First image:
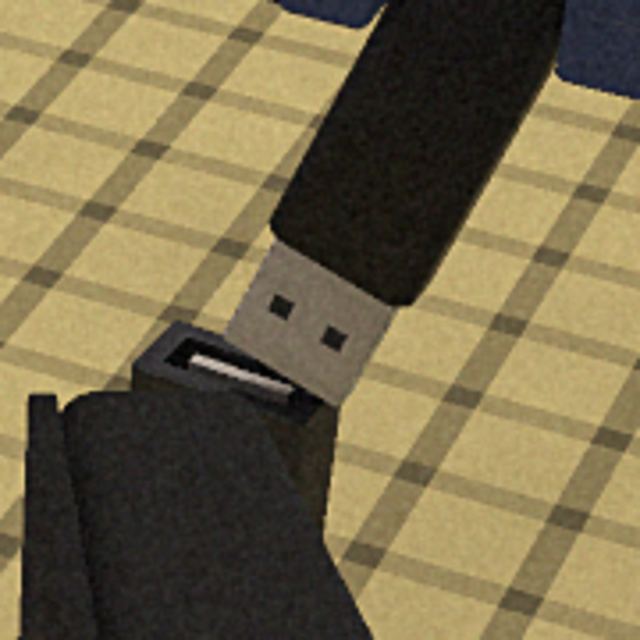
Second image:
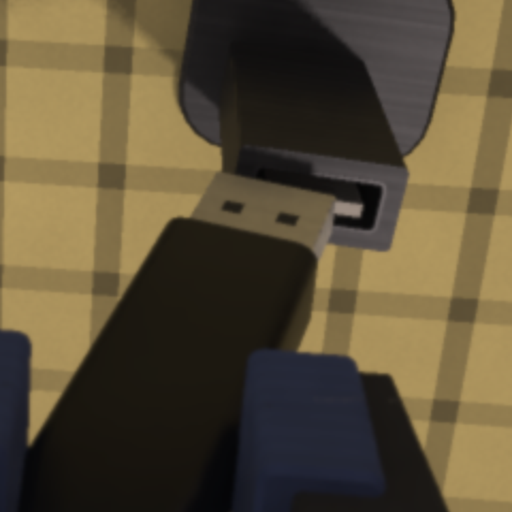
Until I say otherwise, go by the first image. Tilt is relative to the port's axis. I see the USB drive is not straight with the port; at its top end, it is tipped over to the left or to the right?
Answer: It is tipped to the right.
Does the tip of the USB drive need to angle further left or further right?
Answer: Further right
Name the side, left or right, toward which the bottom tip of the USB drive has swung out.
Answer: left
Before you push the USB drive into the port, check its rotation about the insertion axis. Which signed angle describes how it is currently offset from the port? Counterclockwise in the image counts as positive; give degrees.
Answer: +5°
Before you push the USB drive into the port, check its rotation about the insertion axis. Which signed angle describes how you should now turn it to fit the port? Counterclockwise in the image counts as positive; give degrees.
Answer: -5°
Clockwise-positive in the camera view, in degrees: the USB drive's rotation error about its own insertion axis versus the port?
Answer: -5°
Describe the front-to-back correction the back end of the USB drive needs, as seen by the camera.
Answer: Leaning toward the camera
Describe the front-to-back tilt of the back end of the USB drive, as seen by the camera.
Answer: Leaning away from the camera
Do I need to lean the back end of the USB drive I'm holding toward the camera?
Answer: Yes.
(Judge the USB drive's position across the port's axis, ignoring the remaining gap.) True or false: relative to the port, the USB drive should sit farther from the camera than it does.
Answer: True
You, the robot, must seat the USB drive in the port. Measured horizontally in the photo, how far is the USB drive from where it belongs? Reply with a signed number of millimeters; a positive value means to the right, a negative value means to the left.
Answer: +4.1 mm
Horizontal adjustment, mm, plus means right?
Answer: -4.1 mm
